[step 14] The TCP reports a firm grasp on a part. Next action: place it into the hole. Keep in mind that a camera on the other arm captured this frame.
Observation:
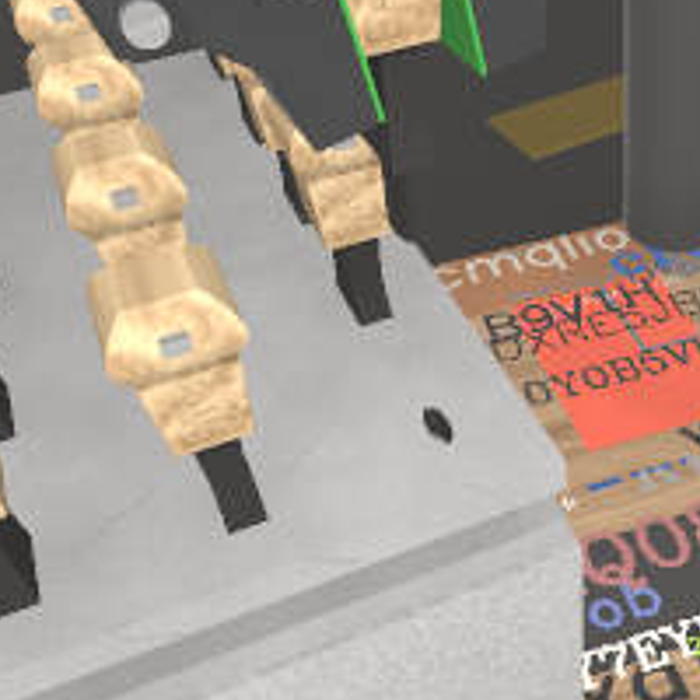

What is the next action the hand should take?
Tilt the part's upper end 2° to the left and 3° further from the camera, pivoting on its tip. Twist it 3° clockwise, as seen from its upper end. Move the part 12.9 mm nearer to the camera. Then slide it straight in.
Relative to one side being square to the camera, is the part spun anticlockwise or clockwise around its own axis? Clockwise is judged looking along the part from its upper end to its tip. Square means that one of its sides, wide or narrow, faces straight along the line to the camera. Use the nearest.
anticlockwise
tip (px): (402, 227)
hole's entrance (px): (437, 425)
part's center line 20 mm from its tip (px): (388, 98)
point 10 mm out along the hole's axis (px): (430, 377)
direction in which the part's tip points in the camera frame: [-0.01, 0.65, 0.76]
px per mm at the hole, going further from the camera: 4.5
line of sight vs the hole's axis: 46°
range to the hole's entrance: 15.4 cm
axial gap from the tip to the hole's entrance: 27.7 mm
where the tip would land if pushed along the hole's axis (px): (426, 371)
